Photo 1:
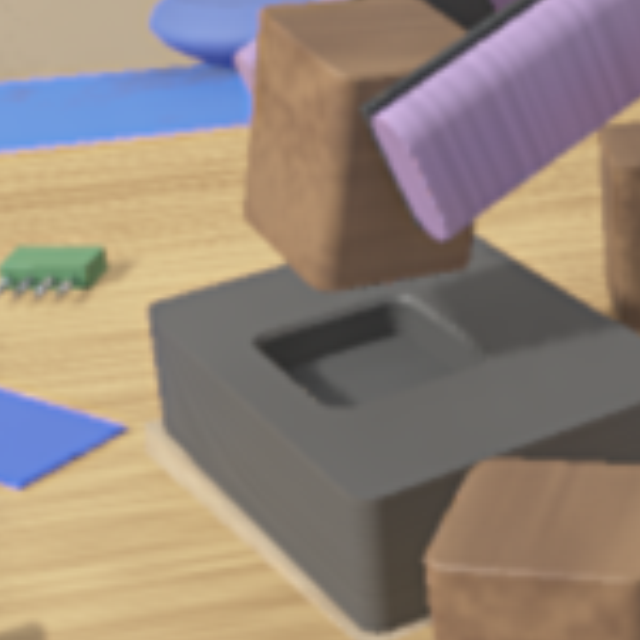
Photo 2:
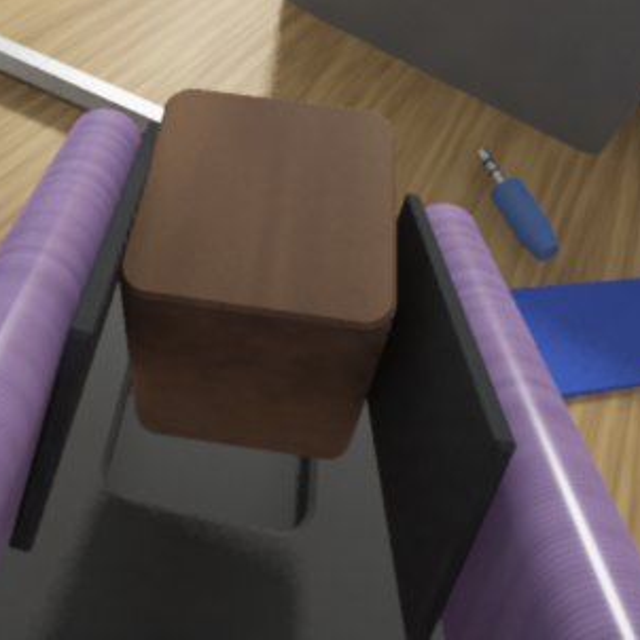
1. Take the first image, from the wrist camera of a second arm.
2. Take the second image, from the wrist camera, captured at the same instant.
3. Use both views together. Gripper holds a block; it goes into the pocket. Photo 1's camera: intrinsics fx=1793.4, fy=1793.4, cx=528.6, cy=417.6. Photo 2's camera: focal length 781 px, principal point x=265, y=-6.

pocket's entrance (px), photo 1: x=370, y=347
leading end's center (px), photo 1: x=355, y=241
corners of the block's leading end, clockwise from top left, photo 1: x=239, y=214, x=387, y=192, x=473, y=268, x=320, y=295
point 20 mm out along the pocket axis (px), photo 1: x=362, y=239
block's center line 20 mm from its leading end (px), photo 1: x=368, y=128
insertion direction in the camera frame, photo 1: [0.02, 0.86, 0.51]
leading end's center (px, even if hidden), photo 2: x=254, y=339
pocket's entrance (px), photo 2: x=220, y=408
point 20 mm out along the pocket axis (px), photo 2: x=243, y=335
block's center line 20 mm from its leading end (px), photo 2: x=261, y=264
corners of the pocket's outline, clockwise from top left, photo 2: x=149, y=305, x=317, y=341, x=307, y=533, x=101, y=490
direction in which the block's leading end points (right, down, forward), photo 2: [-0.06, 0.76, 0.65]
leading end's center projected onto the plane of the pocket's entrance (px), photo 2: x=231, y=407
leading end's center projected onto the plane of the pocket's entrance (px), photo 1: x=363, y=344
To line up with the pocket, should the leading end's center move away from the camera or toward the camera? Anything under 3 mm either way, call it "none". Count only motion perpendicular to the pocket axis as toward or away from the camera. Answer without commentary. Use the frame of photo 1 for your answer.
none
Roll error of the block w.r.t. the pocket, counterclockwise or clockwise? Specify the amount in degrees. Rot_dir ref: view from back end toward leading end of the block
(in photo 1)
0 degrees
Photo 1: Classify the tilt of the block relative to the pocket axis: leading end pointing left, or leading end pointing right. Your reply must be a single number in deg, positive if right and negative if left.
-10
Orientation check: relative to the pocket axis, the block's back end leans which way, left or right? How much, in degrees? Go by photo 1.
10 degrees right
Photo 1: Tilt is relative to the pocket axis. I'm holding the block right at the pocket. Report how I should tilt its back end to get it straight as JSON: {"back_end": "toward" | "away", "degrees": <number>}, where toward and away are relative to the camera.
{"back_end": "away", "degrees": 3}
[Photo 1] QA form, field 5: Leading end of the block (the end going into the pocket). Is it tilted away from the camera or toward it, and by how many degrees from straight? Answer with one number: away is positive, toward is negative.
3°
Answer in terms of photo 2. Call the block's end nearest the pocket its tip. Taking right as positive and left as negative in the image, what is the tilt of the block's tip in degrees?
6°
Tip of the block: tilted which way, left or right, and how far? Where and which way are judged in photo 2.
6° to the right
